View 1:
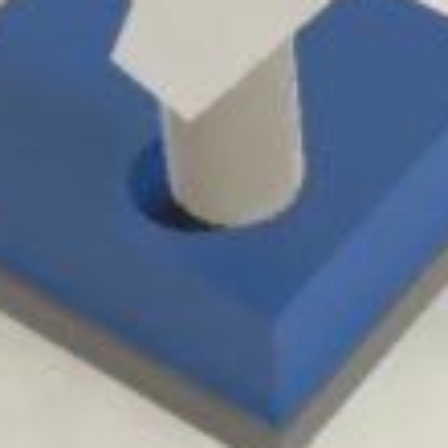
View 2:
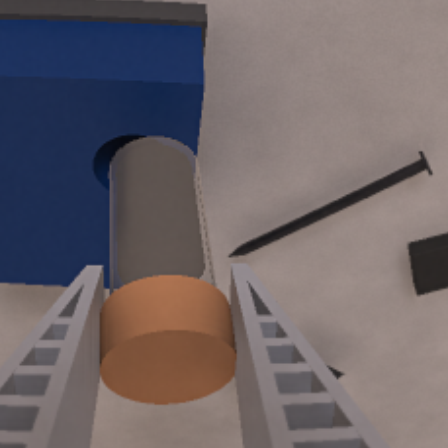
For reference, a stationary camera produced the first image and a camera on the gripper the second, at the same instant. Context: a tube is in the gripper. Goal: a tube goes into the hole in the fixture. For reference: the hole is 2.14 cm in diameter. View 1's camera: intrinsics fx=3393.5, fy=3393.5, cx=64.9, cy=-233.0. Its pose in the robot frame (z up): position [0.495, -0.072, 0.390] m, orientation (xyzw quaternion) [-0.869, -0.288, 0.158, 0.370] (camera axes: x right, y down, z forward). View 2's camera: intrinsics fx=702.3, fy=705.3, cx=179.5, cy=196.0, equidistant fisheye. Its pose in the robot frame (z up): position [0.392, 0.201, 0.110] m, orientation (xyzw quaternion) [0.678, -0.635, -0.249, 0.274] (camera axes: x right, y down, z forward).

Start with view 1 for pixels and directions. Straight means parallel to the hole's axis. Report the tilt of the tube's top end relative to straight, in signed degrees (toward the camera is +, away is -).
+3.0°
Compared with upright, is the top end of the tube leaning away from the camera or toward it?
toward
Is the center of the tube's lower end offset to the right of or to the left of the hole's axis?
right
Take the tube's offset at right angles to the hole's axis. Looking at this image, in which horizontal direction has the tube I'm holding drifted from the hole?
To the right.
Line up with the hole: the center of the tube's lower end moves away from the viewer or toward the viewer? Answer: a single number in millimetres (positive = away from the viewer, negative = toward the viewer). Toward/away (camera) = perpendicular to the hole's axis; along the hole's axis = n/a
11.4
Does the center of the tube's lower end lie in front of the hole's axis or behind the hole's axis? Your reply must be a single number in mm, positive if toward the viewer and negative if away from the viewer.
11.4
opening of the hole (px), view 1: (194, 180)
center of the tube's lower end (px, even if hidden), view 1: (236, 174)
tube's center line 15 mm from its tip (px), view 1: (230, 114)
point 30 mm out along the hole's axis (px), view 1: (187, 53)
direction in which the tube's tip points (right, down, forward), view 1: [0.10, 0.69, 0.71]
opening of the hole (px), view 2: (134, 167)
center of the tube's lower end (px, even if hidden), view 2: (153, 168)
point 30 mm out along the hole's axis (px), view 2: (129, 254)
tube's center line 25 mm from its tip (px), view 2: (159, 249)
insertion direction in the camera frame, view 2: [-0.01, -0.69, 0.73]
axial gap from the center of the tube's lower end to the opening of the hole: 14.3 mm
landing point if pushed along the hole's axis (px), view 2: (155, 130)
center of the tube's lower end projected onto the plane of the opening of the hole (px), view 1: (238, 234)
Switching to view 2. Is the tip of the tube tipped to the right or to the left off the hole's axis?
left
